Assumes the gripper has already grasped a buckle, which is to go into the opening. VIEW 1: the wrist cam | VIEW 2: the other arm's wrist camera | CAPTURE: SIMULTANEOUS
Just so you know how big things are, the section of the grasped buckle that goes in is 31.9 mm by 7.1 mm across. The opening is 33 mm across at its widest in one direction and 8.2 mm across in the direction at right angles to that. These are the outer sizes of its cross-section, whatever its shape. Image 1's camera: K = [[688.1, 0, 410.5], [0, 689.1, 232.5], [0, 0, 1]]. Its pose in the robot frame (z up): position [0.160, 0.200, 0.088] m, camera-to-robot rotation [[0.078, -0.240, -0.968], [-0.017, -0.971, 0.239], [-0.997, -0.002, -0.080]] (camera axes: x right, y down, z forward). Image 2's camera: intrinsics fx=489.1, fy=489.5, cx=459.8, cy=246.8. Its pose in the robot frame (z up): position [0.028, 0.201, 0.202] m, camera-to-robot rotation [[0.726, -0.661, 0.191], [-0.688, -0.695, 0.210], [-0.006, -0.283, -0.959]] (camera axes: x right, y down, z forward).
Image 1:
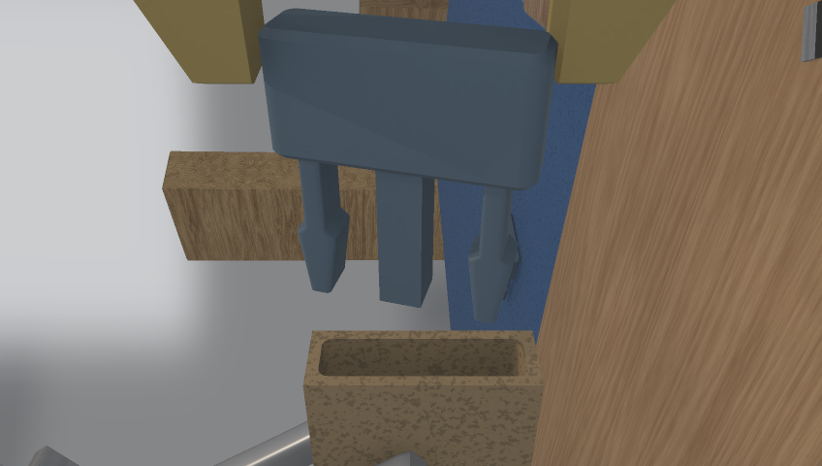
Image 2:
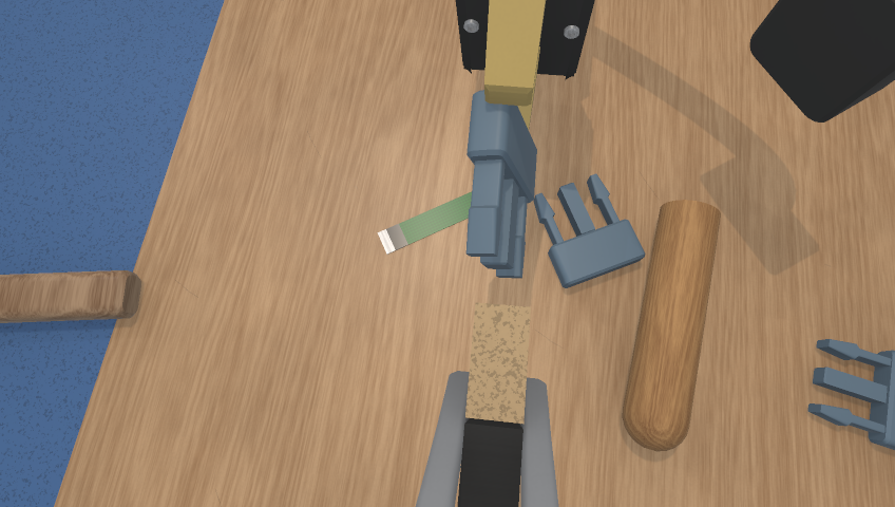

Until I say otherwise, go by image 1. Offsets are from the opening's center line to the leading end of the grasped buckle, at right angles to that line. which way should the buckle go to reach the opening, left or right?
right

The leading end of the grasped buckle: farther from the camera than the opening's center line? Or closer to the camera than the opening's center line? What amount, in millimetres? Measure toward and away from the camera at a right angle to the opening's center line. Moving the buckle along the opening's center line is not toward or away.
Farther, 2 mm

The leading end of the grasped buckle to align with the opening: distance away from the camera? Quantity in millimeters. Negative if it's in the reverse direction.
-2

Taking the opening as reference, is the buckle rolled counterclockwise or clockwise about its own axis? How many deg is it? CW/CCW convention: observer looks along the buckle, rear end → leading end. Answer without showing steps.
Clockwise, 16°

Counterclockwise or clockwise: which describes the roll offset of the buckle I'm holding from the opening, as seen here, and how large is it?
Clockwise, 16°.

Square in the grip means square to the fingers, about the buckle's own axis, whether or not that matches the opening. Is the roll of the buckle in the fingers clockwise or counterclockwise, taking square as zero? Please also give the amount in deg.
Clockwise, 16°
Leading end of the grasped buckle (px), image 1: (406, 291)
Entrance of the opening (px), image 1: (422, 356)
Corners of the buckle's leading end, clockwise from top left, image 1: (327, 262), (503, 293), (495, 324), (310, 290)
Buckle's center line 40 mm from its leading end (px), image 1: (405, 35)
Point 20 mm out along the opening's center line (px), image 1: (424, 257)
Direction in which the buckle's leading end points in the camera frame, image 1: [0.00, 0.82, 0.58]
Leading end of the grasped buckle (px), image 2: (496, 267)
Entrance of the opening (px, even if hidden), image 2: (502, 314)
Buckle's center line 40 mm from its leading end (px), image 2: (507, 125)
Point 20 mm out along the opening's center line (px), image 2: (507, 238)
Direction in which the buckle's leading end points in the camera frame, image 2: [-0.10, 0.97, -0.24]
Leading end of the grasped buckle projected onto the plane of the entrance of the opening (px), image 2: (493, 312)
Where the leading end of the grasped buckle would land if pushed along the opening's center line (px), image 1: (406, 346)

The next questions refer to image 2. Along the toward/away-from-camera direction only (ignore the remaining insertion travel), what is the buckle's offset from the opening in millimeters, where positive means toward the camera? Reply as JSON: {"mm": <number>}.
{"mm": 3}

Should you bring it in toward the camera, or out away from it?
Out away from it
